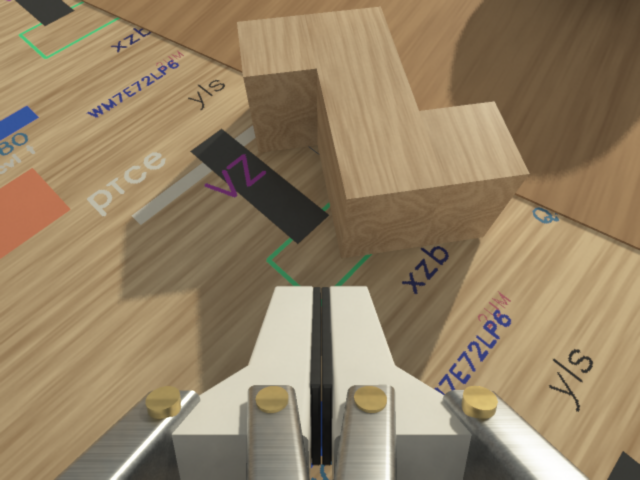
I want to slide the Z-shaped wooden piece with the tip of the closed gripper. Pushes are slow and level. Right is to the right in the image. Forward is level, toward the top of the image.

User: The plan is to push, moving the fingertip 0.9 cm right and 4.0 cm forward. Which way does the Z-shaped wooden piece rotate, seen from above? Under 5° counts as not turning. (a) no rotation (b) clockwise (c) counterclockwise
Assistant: a

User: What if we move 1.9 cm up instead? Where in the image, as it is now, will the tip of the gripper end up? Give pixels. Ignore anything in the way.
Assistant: (321, 289)

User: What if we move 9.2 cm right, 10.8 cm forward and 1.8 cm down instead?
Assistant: (560, 60)
